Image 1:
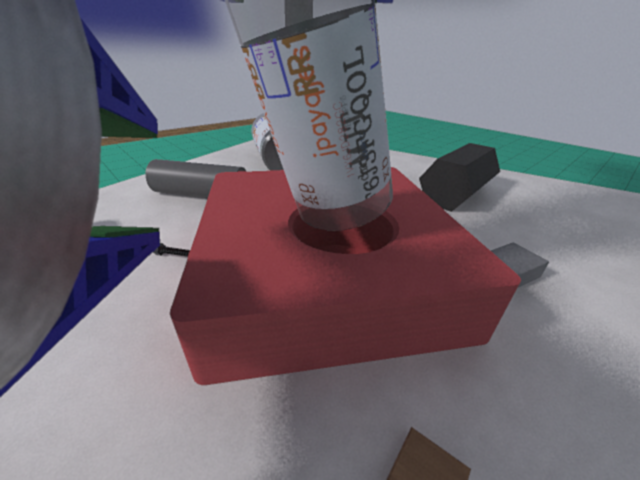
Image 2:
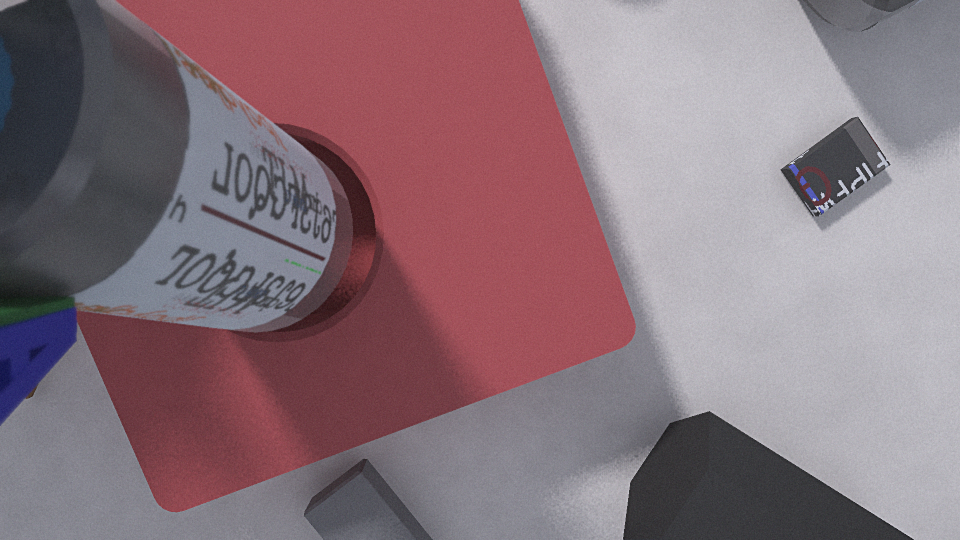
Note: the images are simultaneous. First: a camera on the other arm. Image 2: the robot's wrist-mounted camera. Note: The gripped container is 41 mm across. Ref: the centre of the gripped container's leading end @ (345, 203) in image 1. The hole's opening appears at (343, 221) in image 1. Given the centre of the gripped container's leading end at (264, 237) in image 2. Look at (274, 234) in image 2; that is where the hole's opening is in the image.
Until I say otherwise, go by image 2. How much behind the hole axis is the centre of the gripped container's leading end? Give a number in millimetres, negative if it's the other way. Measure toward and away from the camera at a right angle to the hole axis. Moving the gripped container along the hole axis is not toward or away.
-0.4
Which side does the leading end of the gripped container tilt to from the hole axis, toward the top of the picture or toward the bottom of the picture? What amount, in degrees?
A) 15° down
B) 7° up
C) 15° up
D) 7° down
A
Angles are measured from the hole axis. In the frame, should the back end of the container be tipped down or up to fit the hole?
down
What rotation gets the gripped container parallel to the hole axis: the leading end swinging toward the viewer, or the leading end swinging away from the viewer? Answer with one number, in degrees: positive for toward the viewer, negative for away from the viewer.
-7
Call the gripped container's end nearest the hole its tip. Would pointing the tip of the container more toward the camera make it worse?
Yes
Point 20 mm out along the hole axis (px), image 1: (346, 179)
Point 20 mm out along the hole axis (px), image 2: (246, 238)
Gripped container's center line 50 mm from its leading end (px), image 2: (115, 175)
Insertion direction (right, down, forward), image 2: [0.00, -0.10, 1.00]
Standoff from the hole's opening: 9.0 mm
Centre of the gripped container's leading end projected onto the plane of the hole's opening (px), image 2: (275, 235)
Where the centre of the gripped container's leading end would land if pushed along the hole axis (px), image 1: (343, 221)
